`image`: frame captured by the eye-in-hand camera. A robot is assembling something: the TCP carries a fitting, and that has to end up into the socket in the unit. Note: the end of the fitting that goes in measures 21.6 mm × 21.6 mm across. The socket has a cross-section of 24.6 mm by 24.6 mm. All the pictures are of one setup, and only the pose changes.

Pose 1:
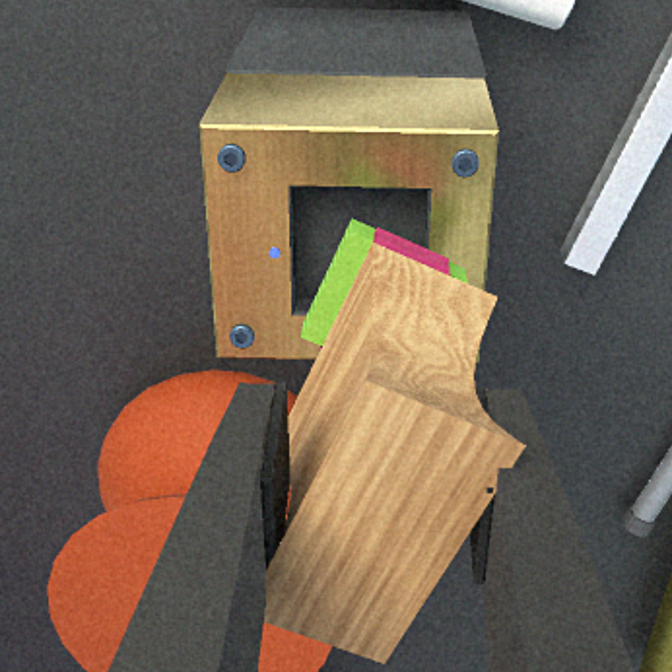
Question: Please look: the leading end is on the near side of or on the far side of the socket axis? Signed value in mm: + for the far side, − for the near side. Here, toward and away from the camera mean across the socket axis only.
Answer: 2.5
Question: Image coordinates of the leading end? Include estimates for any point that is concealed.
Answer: (383, 286)
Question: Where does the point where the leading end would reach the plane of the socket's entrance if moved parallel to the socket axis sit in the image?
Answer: (383, 268)
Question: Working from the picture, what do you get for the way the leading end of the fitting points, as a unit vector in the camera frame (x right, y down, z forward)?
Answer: [0.02, -0.55, 0.83]

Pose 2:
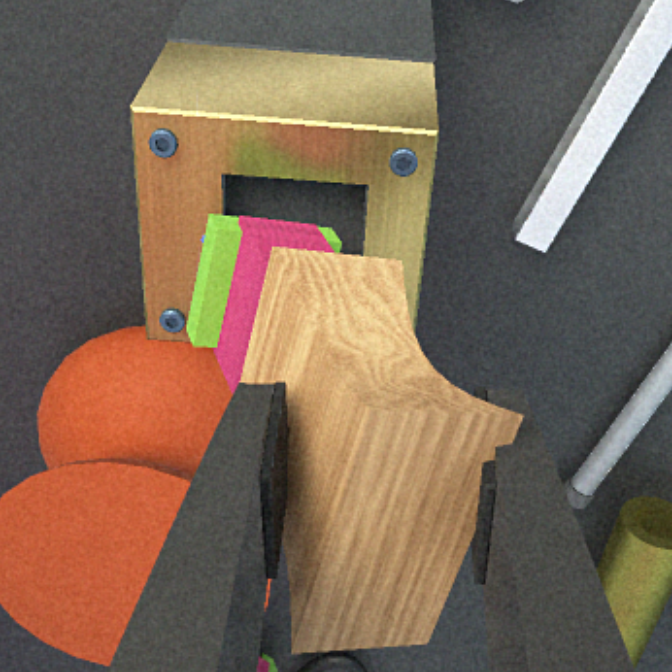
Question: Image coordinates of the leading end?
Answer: (252, 267)
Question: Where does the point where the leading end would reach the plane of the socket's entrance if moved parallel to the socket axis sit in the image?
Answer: (257, 244)
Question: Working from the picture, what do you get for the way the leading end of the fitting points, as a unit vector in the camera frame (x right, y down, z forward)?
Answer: [-0.34, -0.60, 0.73]

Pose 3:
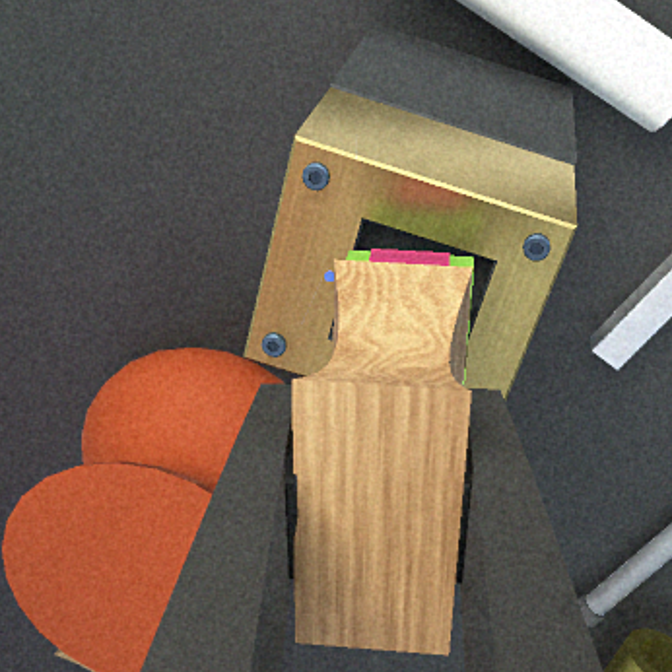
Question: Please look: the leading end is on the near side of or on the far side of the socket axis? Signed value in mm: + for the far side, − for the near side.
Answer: -2.2
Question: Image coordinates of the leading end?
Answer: (409, 303)
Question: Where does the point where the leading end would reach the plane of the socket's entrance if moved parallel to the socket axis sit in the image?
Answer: (413, 291)
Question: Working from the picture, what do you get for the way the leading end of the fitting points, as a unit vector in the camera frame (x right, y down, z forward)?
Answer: [0.09, -0.50, 0.86]

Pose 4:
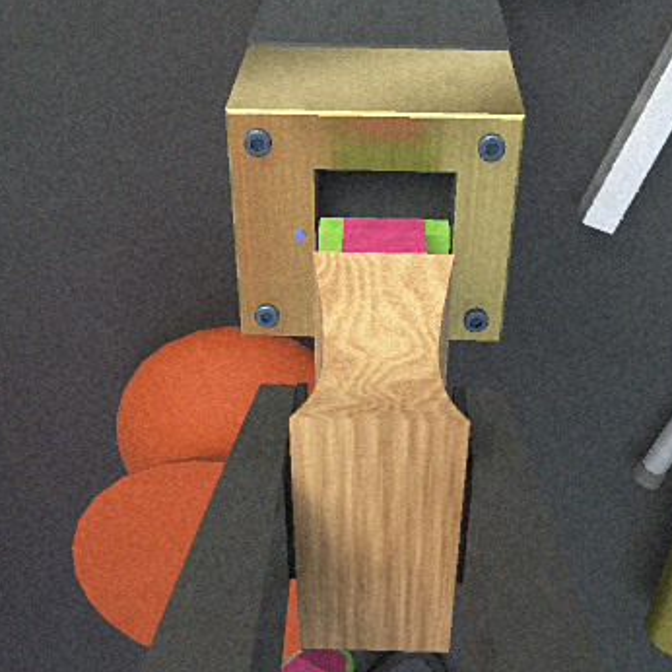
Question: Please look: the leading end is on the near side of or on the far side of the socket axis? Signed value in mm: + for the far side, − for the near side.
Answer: 0.0
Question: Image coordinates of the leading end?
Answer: (383, 265)
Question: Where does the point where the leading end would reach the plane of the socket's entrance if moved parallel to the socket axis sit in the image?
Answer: (384, 236)
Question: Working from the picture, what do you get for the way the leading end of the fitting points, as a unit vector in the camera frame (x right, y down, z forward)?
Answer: [0.02, -0.62, 0.78]

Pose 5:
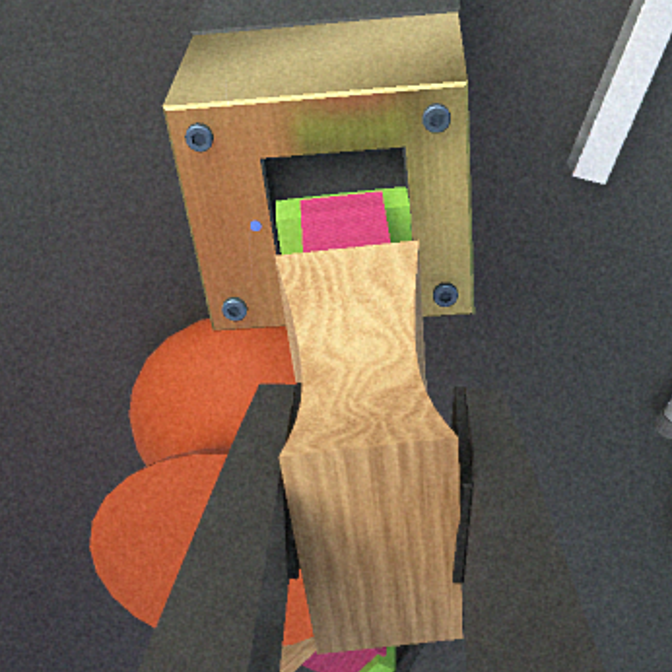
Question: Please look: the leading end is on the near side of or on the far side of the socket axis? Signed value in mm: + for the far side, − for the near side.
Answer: -1.9
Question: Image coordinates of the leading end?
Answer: (345, 237)
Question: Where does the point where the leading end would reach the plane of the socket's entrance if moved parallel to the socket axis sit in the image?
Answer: (347, 210)
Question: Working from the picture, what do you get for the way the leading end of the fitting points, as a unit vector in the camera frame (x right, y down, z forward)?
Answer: [-0.07, -0.70, 0.71]

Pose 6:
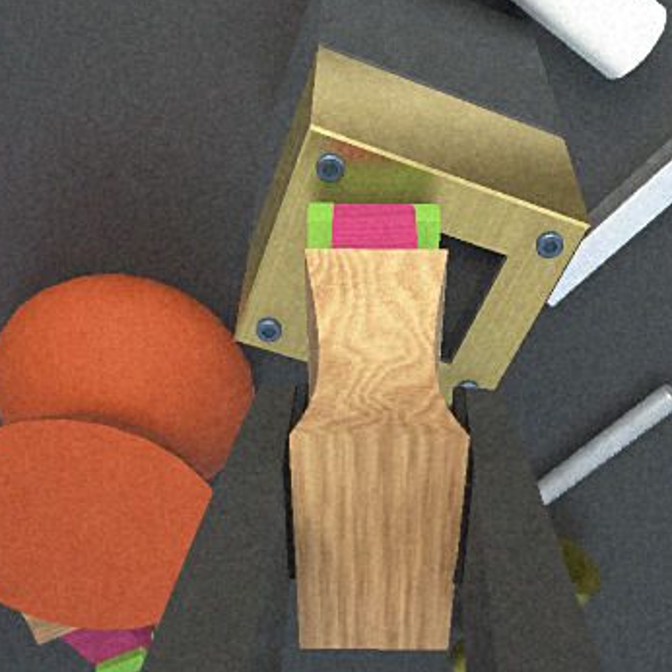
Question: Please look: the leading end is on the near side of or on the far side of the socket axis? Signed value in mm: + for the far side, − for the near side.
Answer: -10.3
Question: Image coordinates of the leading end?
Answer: (372, 248)
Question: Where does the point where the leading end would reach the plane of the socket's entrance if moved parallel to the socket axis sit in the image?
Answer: (372, 243)
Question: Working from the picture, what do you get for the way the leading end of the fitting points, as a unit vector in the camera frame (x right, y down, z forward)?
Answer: [0.00, -0.67, 0.74]

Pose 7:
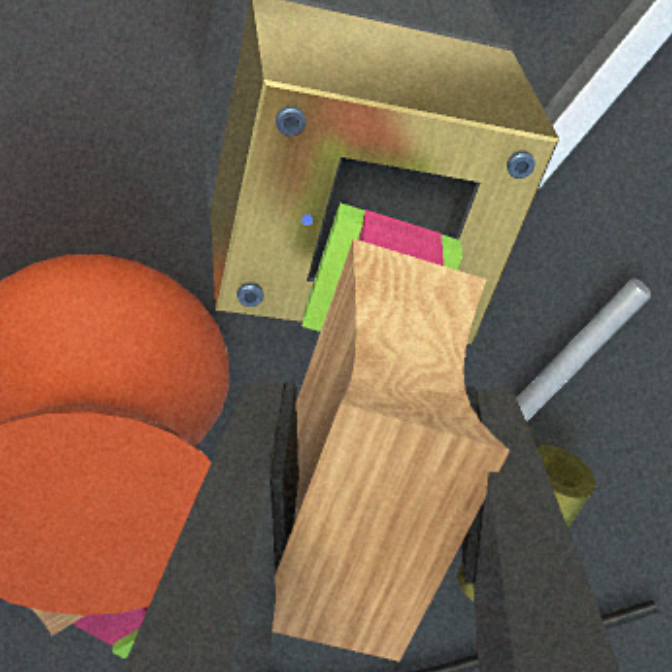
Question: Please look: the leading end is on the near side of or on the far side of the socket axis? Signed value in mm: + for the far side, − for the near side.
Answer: 1.7
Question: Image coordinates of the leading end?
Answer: (381, 265)
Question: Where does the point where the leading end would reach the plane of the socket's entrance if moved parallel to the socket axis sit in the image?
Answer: (376, 245)
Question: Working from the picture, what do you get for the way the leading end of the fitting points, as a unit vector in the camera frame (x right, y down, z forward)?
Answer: [0.02, -0.62, 0.78]

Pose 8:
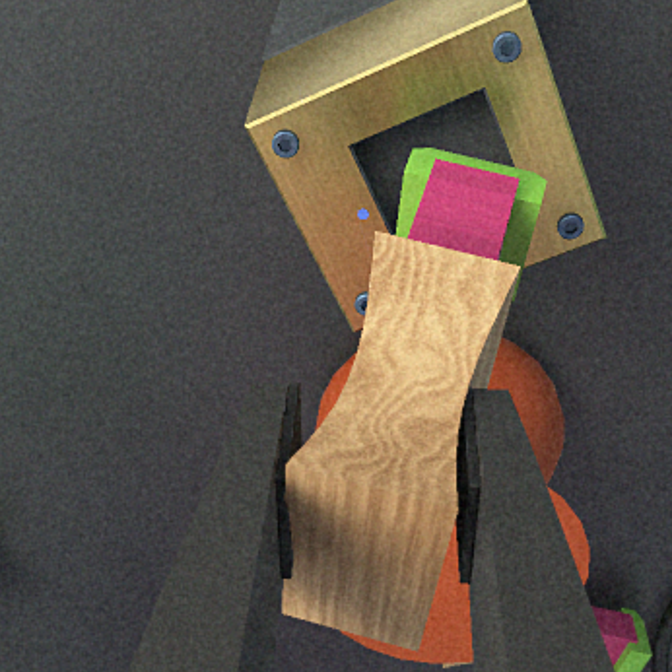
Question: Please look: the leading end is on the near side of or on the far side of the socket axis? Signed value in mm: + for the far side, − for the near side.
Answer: -2.1
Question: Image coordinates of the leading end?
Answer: (473, 201)
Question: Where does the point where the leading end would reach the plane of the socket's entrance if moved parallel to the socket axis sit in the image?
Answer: (469, 166)
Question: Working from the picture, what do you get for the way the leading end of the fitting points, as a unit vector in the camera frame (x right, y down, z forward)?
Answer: [0.26, -0.78, 0.56]
